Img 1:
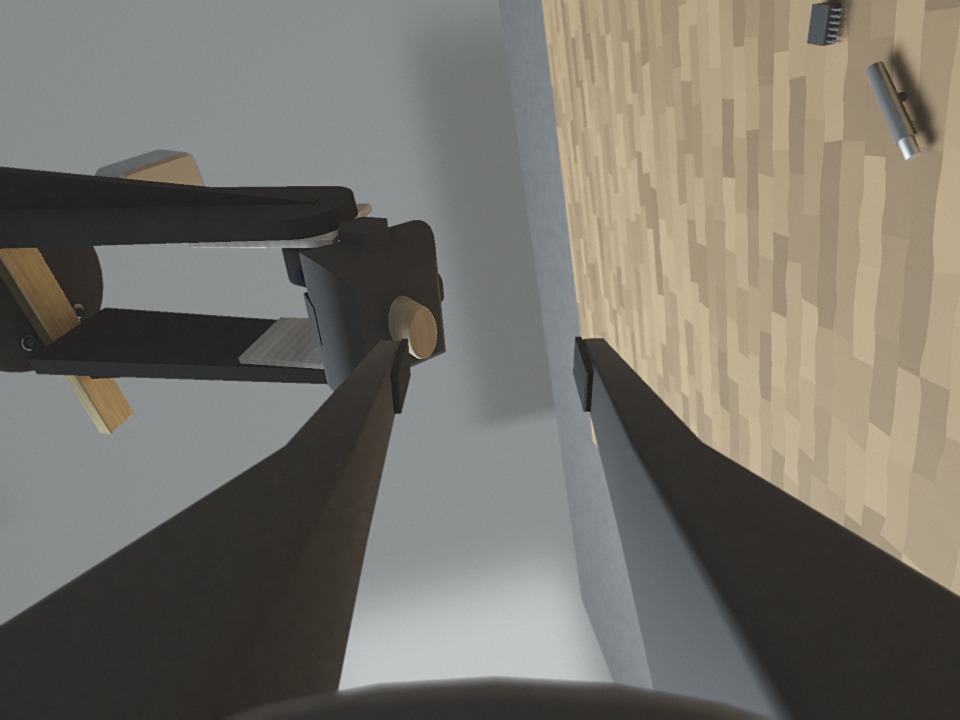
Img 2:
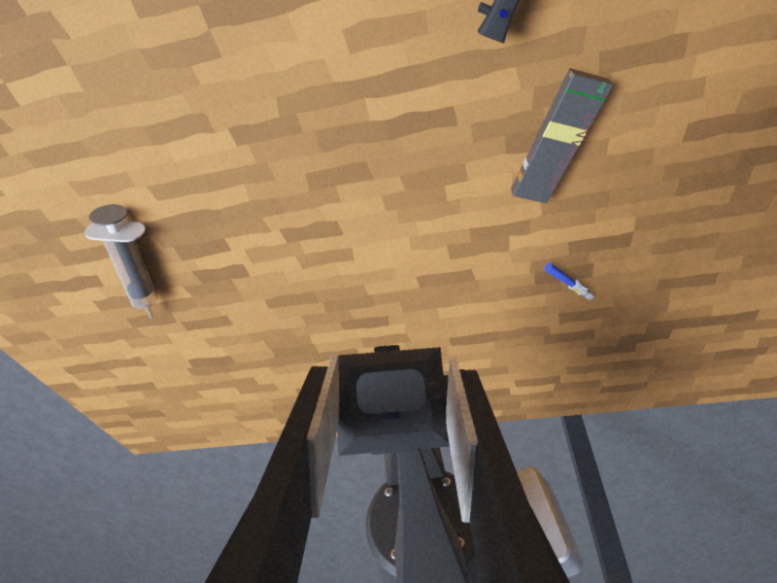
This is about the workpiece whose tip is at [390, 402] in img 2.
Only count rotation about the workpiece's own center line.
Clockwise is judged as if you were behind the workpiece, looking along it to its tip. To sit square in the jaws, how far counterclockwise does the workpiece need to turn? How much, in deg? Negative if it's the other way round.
-6
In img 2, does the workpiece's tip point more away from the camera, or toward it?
Away
